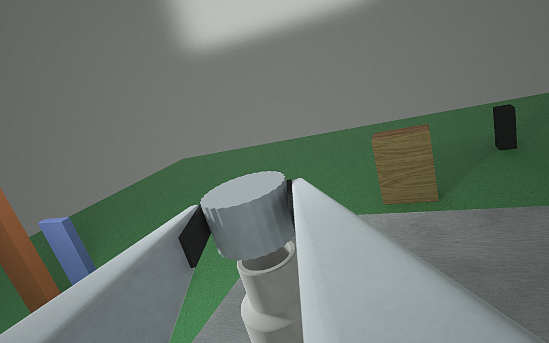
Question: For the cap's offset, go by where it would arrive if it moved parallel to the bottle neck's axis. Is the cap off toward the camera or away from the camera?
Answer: toward the camera
